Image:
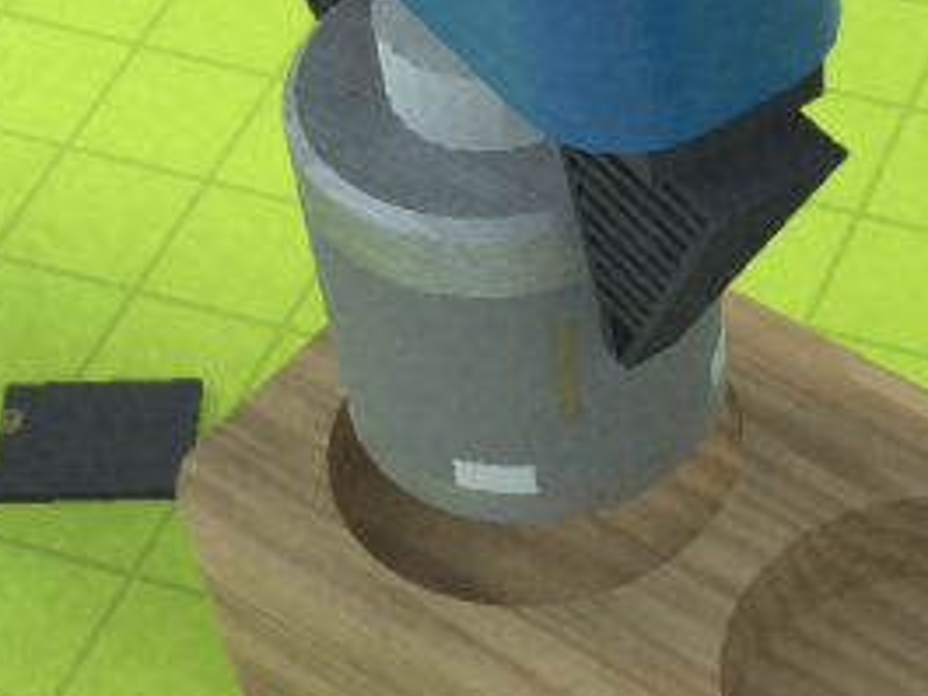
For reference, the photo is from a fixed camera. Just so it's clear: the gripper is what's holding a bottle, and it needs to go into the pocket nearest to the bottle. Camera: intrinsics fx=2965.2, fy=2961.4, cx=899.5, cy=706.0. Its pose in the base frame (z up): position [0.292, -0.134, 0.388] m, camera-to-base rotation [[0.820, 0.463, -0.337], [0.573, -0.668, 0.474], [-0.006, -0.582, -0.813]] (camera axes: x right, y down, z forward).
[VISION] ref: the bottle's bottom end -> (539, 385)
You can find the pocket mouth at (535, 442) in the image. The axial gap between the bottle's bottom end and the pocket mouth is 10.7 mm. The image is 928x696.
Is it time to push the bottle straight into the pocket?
Yes. It's lined up and straight, so push it straight in.

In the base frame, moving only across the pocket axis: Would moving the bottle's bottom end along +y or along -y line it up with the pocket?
-y

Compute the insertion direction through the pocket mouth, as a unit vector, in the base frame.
[0.00, 0.00, -1.00]

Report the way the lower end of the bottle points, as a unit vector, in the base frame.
[-0.01, 0.00, -1.00]

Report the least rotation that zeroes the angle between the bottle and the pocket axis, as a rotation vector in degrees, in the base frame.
[0, 0, 0]
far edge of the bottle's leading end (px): (519, 261)
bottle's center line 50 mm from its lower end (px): (499, 122)
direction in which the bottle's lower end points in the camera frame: [0.00, 0.58, 0.82]
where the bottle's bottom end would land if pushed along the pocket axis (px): (547, 435)
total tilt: 0°
